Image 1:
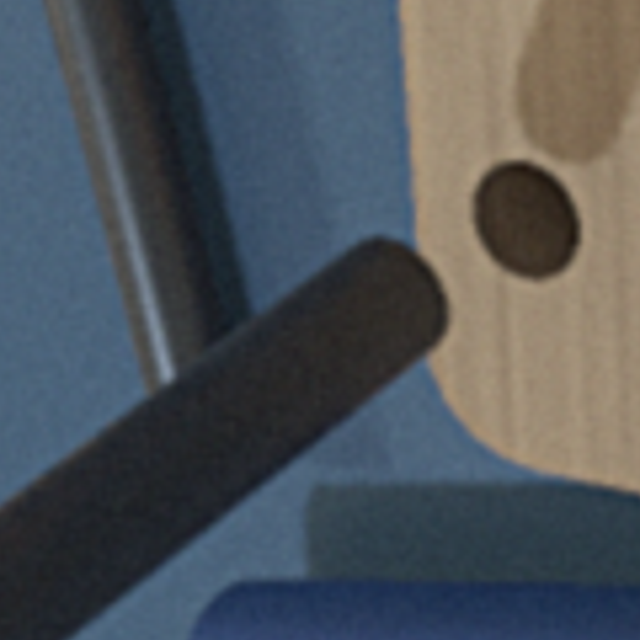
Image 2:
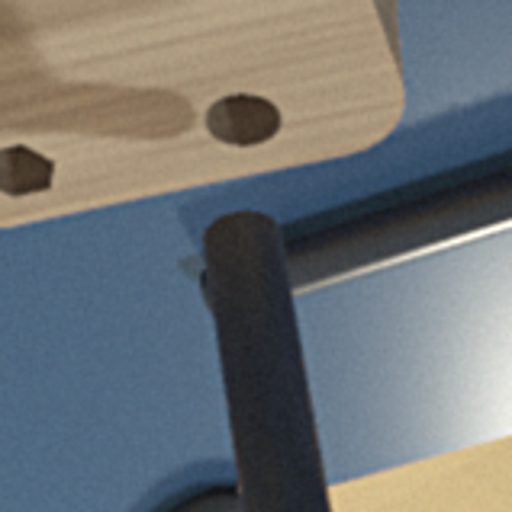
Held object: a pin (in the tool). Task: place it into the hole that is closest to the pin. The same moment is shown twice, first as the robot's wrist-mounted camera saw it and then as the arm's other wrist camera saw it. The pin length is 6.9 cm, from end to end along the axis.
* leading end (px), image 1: (395, 296)
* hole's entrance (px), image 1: (525, 220)
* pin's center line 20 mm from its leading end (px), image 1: (232, 421)
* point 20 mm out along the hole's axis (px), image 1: (390, 300)
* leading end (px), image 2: (241, 236)
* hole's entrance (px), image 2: (243, 120)
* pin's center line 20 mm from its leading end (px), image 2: (263, 371)
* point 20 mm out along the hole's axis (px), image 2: (241, 240)
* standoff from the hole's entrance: 19.3 mm
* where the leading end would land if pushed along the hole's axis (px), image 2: (242, 121)
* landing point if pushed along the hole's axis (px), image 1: (524, 219)

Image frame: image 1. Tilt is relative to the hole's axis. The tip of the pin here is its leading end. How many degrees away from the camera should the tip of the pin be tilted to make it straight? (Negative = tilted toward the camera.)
6°

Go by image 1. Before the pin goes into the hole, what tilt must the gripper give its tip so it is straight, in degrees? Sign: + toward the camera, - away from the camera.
-6°

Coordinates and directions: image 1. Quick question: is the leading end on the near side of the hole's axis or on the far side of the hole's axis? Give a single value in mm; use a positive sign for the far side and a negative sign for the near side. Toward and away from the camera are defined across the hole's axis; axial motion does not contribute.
0.0

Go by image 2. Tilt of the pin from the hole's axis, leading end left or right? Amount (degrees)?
8° left
